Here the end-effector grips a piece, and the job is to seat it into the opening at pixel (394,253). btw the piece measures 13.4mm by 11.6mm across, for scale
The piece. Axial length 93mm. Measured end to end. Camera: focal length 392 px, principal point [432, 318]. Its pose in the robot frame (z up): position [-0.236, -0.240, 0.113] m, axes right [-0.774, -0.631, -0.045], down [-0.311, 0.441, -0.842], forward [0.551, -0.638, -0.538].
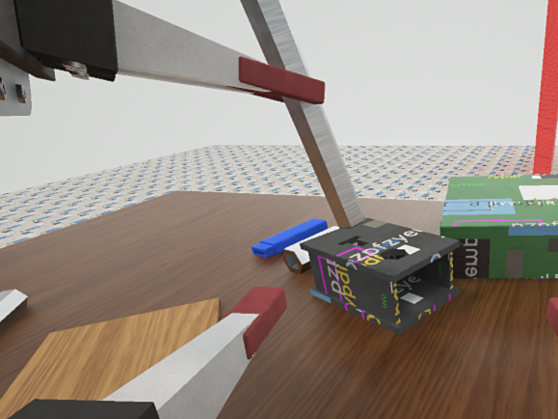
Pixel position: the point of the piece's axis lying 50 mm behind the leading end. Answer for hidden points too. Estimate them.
[302, 100]
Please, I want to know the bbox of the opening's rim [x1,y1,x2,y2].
[380, 248, 408, 259]
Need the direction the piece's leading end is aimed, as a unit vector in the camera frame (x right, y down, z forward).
[0.25, 0.76, 0.60]
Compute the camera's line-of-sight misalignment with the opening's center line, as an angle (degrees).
67°
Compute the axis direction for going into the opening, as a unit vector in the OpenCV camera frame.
[0.04, 0.84, 0.54]
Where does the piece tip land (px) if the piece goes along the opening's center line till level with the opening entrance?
[359, 269]
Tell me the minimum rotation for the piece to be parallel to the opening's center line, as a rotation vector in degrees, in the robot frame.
[12, -6, 0]
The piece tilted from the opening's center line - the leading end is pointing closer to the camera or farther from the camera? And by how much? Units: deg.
farther, 4°
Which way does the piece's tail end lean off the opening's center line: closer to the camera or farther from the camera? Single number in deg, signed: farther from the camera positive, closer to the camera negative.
-4
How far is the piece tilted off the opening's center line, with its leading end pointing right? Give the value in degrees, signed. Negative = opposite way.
13
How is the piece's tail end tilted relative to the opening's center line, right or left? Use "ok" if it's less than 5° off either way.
left
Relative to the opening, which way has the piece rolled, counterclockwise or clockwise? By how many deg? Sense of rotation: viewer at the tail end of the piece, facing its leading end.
clockwise, 14°
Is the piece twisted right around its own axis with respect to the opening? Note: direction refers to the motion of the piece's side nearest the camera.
no
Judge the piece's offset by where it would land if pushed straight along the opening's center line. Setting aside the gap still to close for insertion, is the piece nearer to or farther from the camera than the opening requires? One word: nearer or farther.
nearer
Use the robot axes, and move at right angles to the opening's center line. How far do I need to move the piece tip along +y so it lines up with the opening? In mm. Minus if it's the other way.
-22.8
